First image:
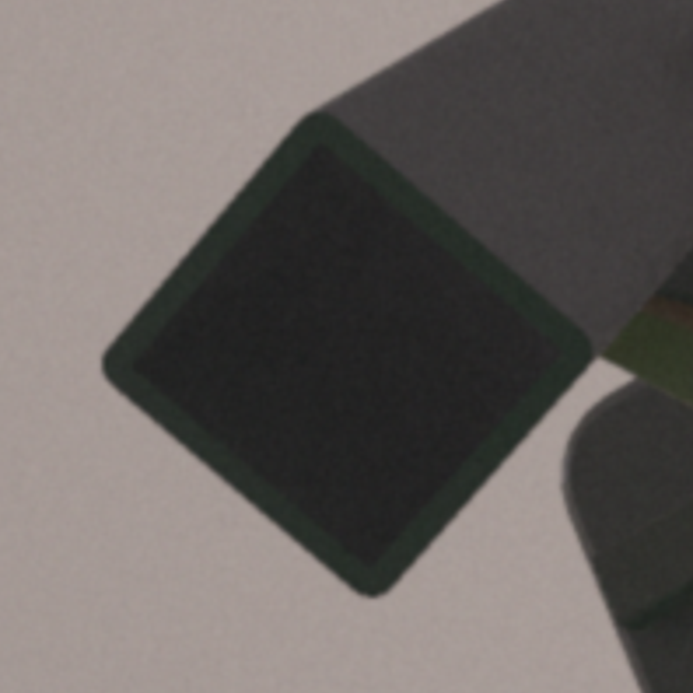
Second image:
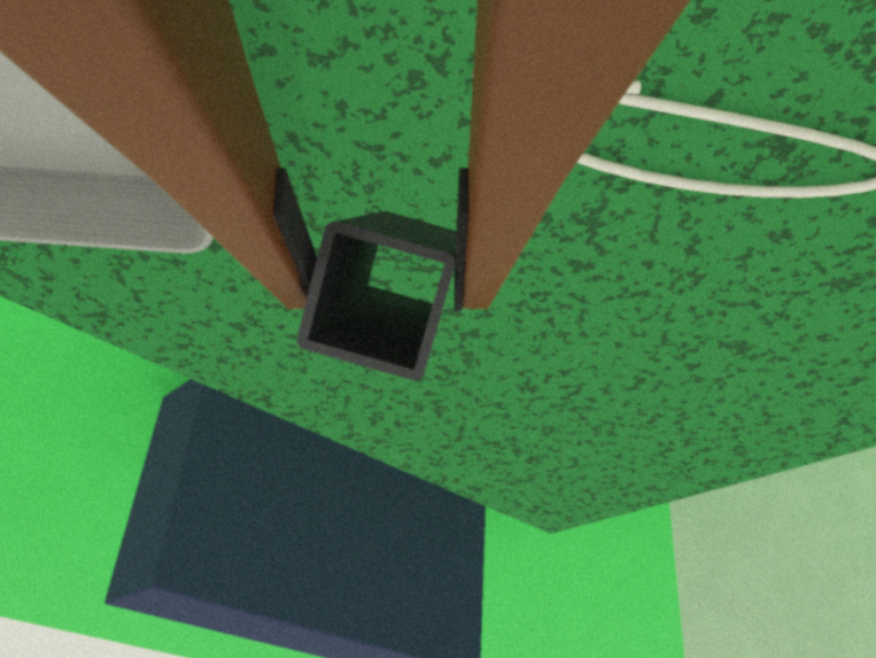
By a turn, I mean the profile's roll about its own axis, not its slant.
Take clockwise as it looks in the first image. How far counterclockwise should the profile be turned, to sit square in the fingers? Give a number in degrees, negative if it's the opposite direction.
-16
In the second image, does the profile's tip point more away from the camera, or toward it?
Away
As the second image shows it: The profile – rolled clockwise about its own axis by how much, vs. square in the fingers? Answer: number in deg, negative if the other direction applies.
16
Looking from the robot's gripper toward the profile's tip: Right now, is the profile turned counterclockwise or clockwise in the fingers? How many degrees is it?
Clockwise, 16 degrees
